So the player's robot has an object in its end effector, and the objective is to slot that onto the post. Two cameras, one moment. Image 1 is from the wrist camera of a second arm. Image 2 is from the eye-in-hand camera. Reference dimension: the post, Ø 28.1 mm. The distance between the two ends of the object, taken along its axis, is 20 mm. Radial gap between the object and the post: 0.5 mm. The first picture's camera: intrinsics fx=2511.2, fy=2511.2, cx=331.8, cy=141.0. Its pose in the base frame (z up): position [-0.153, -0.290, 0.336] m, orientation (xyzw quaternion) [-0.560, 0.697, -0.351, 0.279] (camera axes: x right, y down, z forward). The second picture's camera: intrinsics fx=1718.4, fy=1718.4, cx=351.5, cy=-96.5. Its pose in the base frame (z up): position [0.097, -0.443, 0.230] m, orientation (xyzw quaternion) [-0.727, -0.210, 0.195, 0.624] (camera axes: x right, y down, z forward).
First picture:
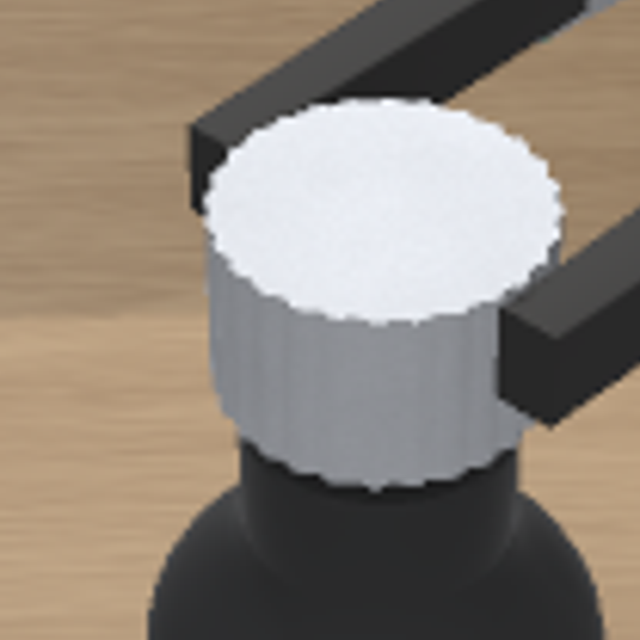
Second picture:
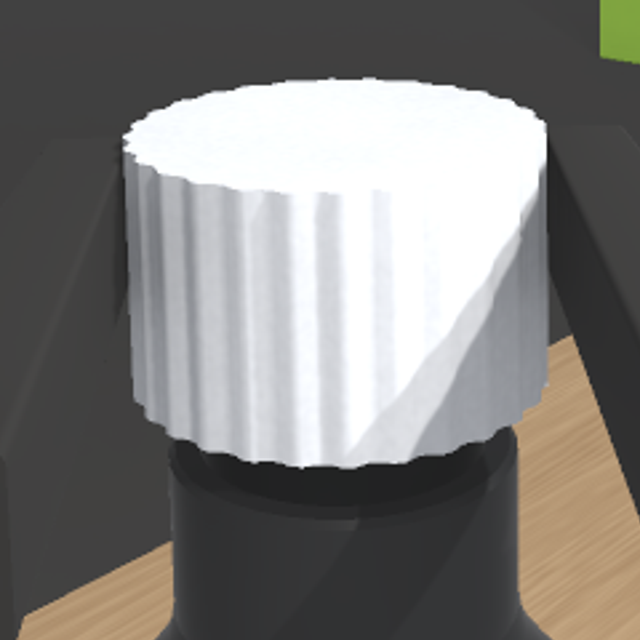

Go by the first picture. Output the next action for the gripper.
It's lined up and straight, so guide it straight on.
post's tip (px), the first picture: (380, 406)
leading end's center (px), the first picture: (381, 366)
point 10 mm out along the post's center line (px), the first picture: (381, 329)
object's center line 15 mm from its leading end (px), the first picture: (383, 246)
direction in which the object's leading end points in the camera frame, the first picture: [0.00, 0.80, 0.60]
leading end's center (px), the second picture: (340, 372)
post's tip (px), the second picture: (342, 436)
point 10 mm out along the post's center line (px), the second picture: (340, 317)
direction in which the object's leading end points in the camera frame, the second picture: [0.02, 0.99, 0.14]
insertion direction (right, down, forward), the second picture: [0.02, 0.99, 0.15]
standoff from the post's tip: 5 mm
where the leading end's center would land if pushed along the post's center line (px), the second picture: (342, 435)
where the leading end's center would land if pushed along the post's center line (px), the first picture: (380, 407)
